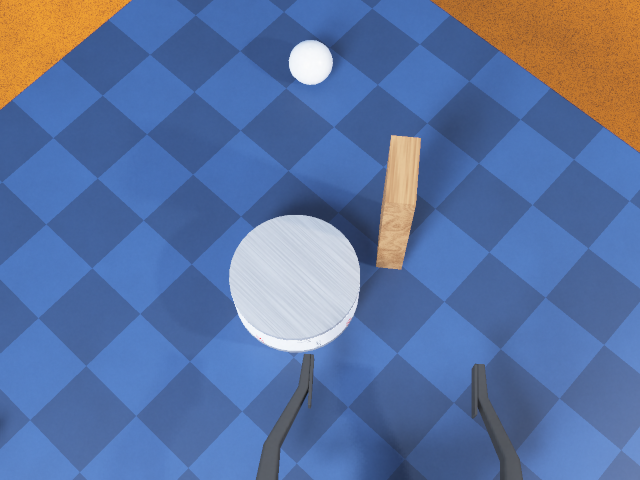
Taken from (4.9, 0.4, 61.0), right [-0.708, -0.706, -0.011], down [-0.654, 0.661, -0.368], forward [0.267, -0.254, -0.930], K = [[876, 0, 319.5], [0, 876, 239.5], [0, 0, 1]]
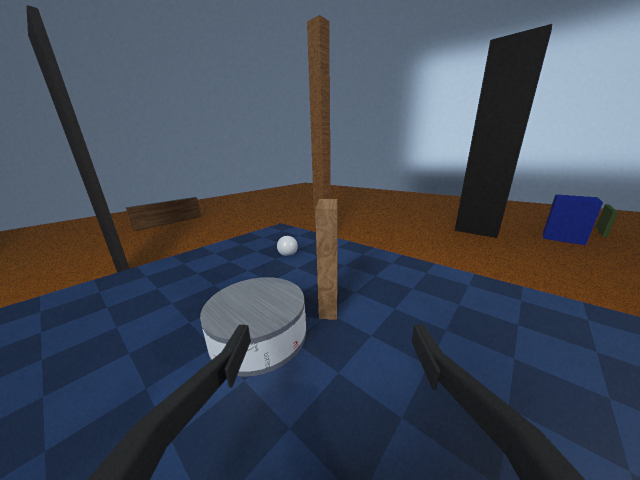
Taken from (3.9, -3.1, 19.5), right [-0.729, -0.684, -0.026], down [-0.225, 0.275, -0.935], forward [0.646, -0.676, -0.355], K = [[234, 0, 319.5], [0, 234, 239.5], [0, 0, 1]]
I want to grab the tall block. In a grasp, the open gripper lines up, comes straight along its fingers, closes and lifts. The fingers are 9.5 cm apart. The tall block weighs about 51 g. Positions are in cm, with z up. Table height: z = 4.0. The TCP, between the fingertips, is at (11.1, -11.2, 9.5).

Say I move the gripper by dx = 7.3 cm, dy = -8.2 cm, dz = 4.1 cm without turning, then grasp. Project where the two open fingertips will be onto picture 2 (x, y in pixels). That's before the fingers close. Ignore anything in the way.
(279, 216) and (378, 215)

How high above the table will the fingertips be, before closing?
9.7 cm

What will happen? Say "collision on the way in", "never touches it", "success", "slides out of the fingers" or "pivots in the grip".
success
